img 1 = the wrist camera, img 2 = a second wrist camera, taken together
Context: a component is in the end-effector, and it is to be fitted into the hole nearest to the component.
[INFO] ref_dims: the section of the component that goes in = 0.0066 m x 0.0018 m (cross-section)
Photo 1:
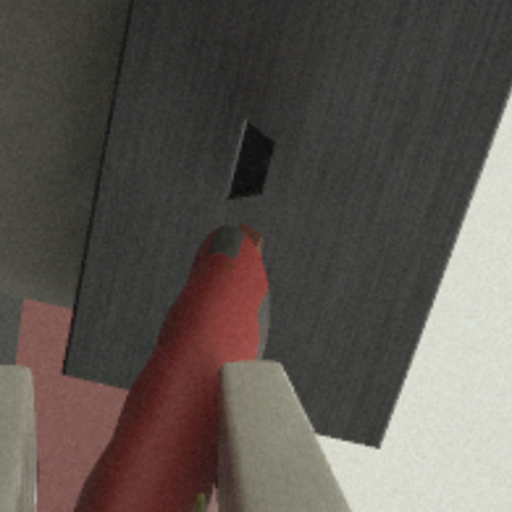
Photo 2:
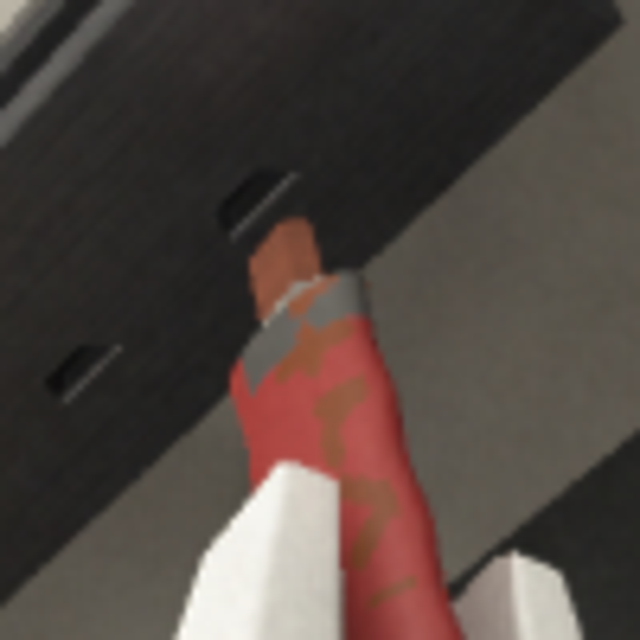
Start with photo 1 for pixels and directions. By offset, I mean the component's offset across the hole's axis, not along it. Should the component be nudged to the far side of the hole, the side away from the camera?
No
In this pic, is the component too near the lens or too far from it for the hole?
Too far
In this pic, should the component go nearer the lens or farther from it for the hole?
Nearer
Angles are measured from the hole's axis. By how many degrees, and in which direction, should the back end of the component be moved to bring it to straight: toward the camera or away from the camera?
3°, away from the camera
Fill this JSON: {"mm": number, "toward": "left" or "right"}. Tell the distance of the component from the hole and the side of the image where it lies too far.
{"mm": 0.9, "toward": "right"}
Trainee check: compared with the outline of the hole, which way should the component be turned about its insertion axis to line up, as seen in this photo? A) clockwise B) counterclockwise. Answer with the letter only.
A
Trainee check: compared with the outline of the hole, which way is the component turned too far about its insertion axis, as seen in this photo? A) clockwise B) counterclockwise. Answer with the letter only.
B
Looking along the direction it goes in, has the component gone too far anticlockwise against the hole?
Yes
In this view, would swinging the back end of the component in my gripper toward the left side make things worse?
Yes
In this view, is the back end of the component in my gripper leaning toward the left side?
Yes
